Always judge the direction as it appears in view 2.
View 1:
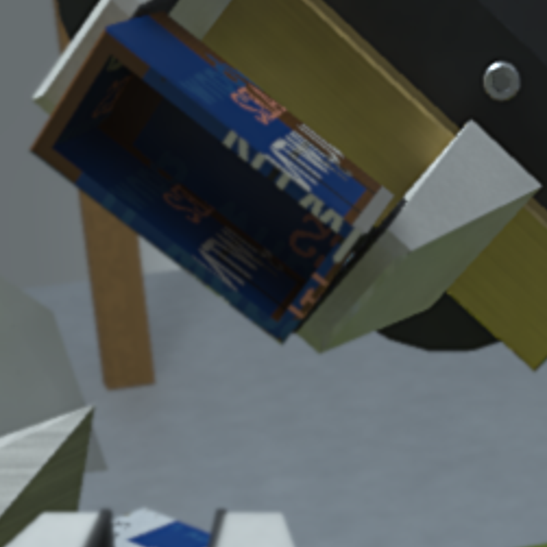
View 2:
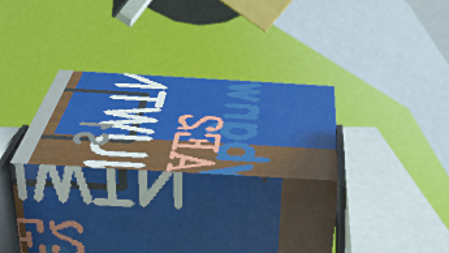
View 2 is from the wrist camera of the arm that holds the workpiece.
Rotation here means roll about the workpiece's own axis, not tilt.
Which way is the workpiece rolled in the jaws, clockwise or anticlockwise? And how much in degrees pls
clockwise, 4°
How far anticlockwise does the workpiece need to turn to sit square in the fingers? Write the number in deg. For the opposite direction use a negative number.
4
